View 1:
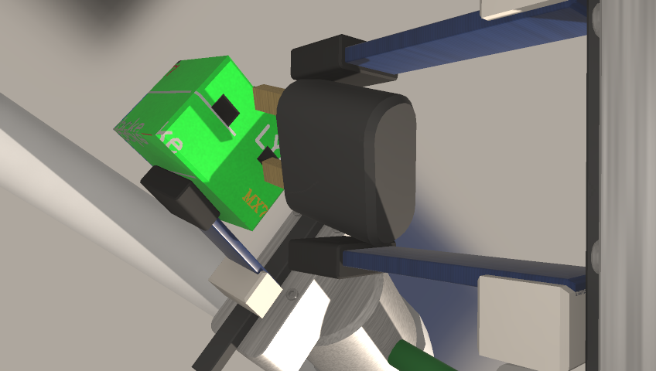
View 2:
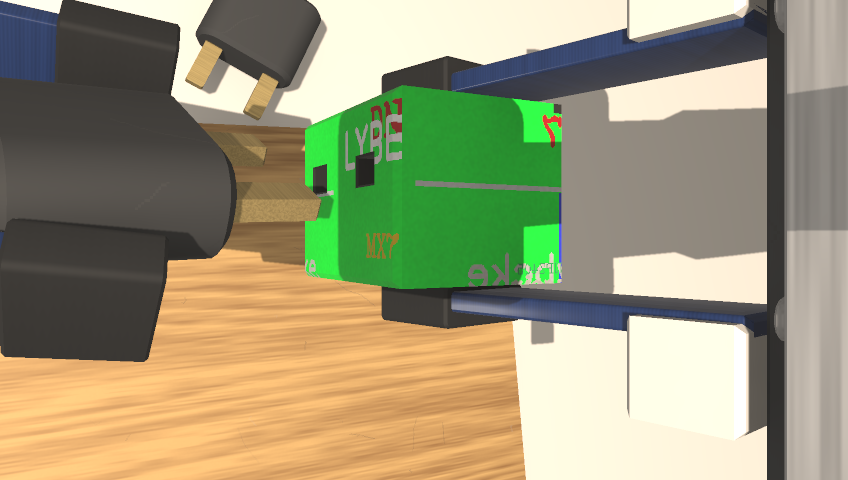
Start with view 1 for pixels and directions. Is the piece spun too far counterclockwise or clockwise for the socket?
Clockwise

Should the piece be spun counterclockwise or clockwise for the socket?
Counterclockwise

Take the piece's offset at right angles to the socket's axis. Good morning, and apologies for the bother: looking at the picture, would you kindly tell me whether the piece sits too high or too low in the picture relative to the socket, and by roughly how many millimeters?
Too high, by 1 mm

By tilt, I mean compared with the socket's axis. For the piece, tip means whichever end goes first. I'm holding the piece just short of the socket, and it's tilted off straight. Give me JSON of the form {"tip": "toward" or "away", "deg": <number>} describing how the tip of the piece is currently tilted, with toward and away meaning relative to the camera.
{"tip": "toward", "deg": 7}

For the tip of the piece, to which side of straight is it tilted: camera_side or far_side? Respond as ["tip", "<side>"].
["tip", "camera_side"]

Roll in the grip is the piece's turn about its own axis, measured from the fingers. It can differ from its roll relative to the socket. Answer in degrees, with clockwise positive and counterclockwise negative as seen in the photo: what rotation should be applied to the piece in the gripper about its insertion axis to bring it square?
+23°

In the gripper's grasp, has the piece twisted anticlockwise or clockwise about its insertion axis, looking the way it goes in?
Anticlockwise

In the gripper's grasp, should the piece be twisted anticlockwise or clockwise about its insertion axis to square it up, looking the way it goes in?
Clockwise

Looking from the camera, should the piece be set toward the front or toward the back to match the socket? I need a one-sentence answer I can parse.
It should be set toward the back.

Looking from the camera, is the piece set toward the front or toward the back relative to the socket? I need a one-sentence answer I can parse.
It is set toward the front.

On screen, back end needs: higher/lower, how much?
Higher, 8°
